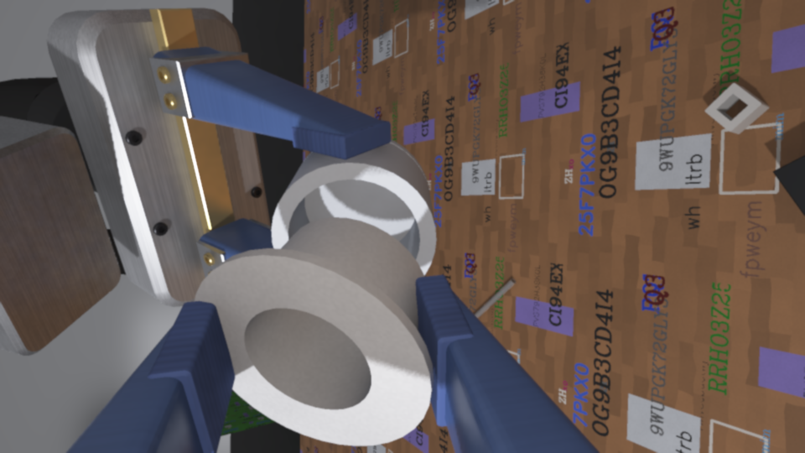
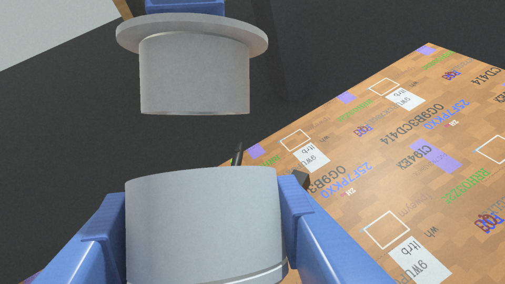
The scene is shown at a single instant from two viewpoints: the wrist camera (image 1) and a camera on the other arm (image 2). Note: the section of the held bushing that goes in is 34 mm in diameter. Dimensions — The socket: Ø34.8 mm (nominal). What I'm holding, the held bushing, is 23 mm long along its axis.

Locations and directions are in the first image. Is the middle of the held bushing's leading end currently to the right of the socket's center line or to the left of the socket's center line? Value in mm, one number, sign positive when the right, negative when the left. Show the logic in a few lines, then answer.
Leading end at (353, 284), socket at (354, 241)
Gap along the axis ≈ 21.3 mm
Pushed straight in, it lands at (361, 238)
Its miss has a component of 6.2 px to the right
Scale that way ≈ 3.81 px/mm
Offset = 6.2 / 3.81 = 1.6 mm
Answer: 1.6
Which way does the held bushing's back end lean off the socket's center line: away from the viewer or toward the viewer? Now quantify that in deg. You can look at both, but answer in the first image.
8° away
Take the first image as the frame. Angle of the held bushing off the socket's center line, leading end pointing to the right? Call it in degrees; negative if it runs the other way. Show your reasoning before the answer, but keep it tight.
Leading end at (353, 284)
20 mm back along its center line: (313, 350)
If it were straight, that would be at (343, 347)
The difference has a component of 29.4 px to the left
At about 5.51 px/mm, that's 29.4 / 5.51 = 5.3 mm
Its back end leans asin(5.3 / 20) = 15° that way, so its leading end points to the right
Answer: 15
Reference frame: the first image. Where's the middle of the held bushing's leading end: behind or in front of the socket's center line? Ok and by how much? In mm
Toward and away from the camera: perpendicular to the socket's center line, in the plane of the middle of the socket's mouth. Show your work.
The first image: leading end at (353, 284), socket at (354, 241)
The second image: leading end at (197, 113), socket at (204, 178)
Let g be the gap along the axis, d the offset away from the first image's camera, and s the offset to the right in the first image
s ≈ 1.6 mm
In the first image it looks 9.4 mm out along the axis: 0.49 g + 0.87 d - 0.01 s = 9.4
In the second image it looks 21.0 mm out along the axis: 0.99 g + 0.03 d - 0.1 s = 21.0
Solving: g = 21.4 mm, d = -1.2 mm
Answer: 1.2 mm in front
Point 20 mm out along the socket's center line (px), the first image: (346, 284)
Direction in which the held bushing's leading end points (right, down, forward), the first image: [0.28, -0.50, 0.82]
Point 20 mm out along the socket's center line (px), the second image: (199, 115)
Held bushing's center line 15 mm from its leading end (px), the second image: (196, 66)
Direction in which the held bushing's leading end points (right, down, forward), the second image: [0.01, 1.00, 0.06]
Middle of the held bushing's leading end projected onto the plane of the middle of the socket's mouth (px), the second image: (202, 179)
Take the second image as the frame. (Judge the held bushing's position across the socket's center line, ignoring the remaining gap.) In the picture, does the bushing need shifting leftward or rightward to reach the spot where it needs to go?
It needs shifting rightward.
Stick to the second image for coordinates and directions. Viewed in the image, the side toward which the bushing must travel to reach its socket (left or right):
Right
